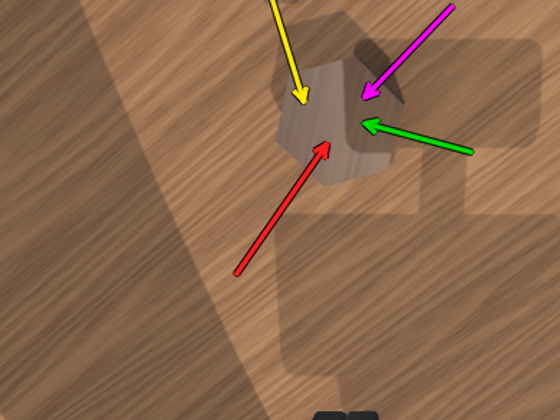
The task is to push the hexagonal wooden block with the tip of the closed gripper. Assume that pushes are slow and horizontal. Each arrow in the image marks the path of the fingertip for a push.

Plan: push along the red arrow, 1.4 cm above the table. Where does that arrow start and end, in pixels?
From (236, 273) to (326, 144)

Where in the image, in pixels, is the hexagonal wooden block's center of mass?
(343, 120)

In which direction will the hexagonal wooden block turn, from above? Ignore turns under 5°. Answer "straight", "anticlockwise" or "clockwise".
straight
